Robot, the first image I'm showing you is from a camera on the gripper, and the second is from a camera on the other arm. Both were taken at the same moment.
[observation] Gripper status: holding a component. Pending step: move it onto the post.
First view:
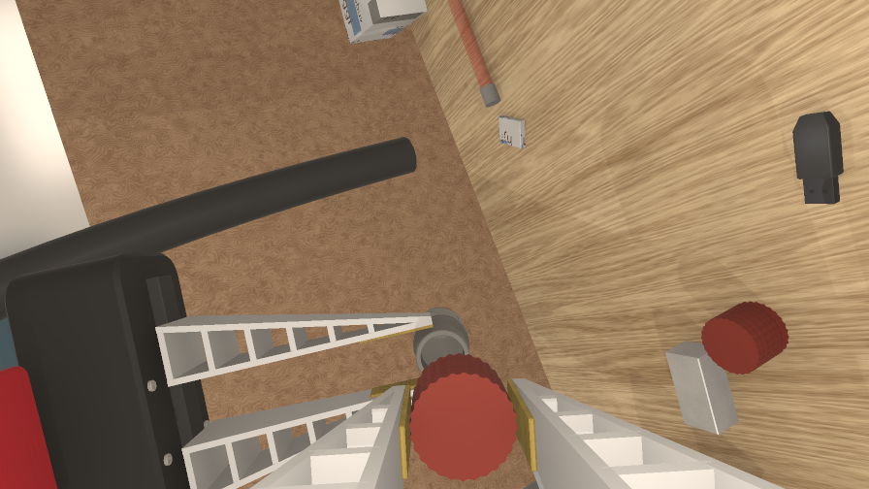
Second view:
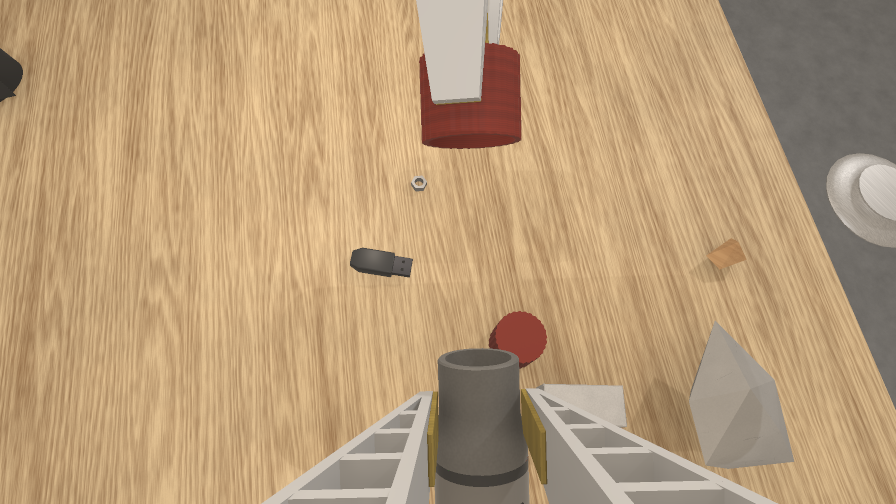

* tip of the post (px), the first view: (442, 356)
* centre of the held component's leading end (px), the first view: (458, 399)
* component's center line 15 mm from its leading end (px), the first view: (461, 414)
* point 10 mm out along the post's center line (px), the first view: (443, 361)
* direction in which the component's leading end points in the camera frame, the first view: [0.00, -0.01, 1.00]
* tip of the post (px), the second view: (478, 357)
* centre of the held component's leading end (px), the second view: (471, 141)
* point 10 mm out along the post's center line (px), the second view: (477, 326)
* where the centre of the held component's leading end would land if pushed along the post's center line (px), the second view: (477, 354)
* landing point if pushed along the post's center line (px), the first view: (451, 354)

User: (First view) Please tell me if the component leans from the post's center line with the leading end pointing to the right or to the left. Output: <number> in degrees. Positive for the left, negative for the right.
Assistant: -0.2

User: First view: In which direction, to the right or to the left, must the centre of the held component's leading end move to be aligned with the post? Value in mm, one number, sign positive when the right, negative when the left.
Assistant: -4
